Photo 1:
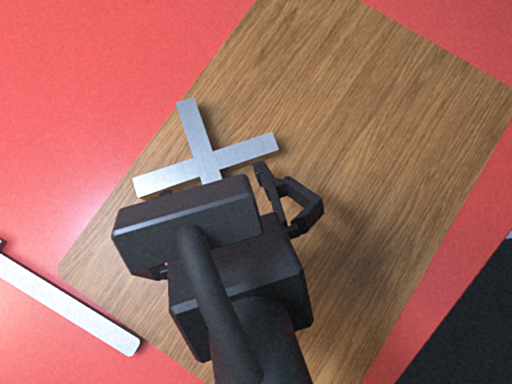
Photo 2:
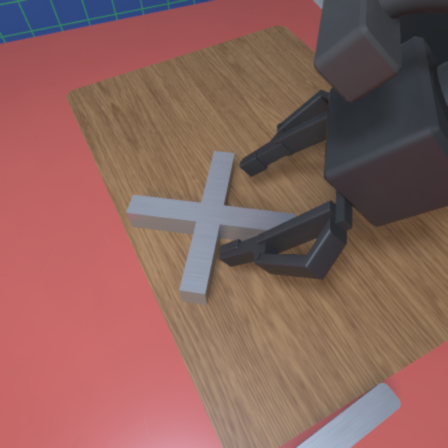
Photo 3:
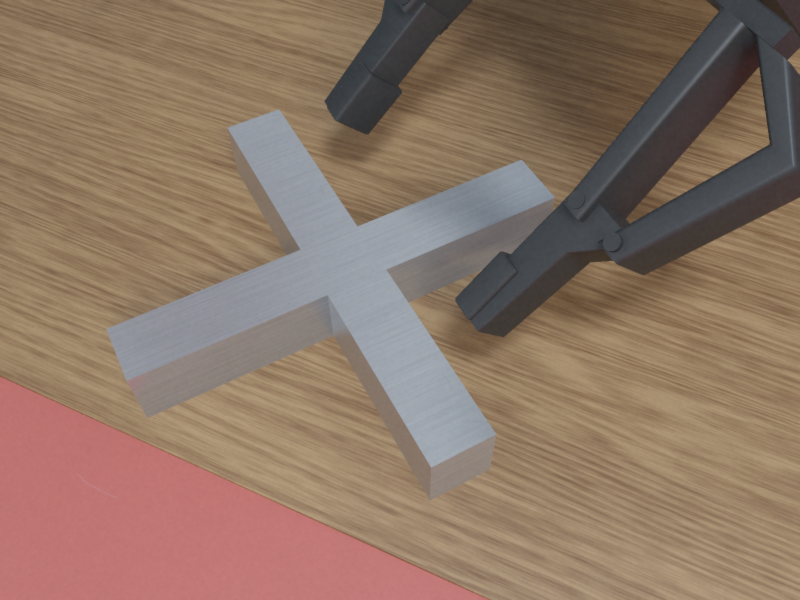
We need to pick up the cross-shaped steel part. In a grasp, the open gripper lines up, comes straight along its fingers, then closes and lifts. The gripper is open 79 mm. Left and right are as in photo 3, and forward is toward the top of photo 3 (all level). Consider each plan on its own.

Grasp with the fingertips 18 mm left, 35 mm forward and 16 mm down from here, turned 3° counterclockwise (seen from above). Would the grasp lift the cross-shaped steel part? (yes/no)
no

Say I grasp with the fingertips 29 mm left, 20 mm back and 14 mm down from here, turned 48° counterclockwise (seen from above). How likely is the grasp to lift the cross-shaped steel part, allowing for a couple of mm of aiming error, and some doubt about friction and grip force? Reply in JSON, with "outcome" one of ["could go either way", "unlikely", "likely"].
{"outcome": "unlikely"}

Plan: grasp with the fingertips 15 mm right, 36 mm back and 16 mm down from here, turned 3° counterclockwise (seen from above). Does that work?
No

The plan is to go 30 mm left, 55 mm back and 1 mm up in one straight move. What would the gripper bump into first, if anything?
Nothing

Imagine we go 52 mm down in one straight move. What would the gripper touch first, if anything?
The table

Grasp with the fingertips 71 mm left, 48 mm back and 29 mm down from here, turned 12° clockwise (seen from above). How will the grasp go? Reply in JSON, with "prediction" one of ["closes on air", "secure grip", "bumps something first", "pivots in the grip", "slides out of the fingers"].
{"prediction": "bumps something first"}

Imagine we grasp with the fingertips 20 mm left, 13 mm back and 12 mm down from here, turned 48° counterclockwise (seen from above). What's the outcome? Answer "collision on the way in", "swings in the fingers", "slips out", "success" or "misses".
slips out

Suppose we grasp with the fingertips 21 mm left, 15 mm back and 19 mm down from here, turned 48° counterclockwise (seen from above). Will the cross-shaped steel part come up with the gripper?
Yes

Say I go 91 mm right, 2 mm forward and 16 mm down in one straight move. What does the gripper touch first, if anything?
Nothing
